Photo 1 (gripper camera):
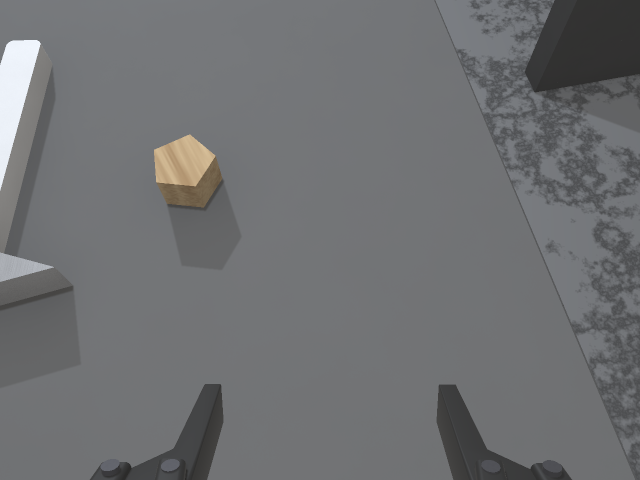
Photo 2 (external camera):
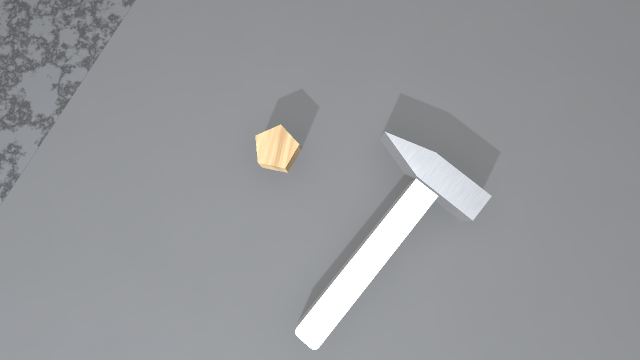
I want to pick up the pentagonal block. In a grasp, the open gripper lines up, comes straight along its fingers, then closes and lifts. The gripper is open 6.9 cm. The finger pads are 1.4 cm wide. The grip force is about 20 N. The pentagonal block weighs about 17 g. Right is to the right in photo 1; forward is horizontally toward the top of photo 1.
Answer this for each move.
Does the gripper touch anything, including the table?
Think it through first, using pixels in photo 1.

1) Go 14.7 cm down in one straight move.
Path of the gripper's tip: (329, 403) to (329, 458)
Height above the table: 14.4 cm to -0.3 cm
After 13.9 cm, a finger hits the table at (395, 467).
Answer: Yes.
